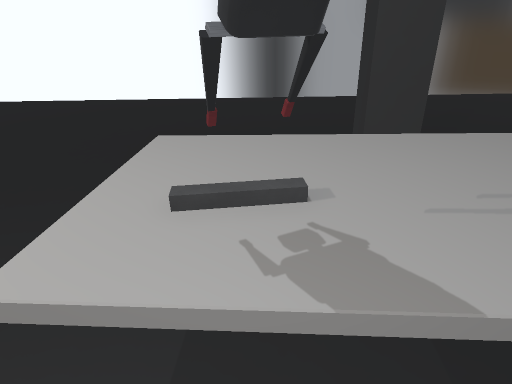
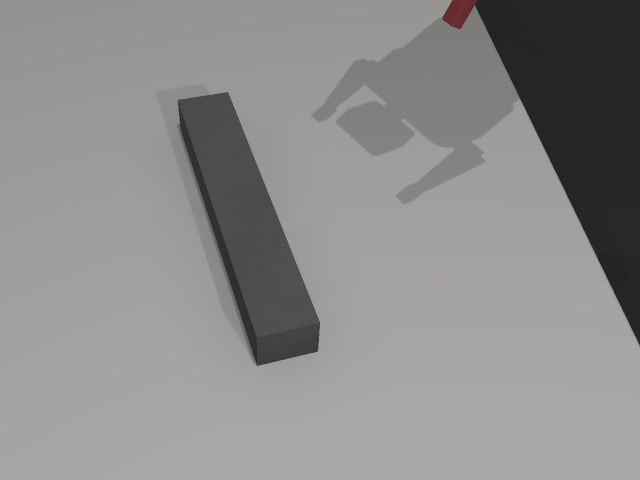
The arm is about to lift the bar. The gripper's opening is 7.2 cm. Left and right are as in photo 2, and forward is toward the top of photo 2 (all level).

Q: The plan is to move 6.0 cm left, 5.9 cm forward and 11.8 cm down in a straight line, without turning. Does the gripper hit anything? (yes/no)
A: no
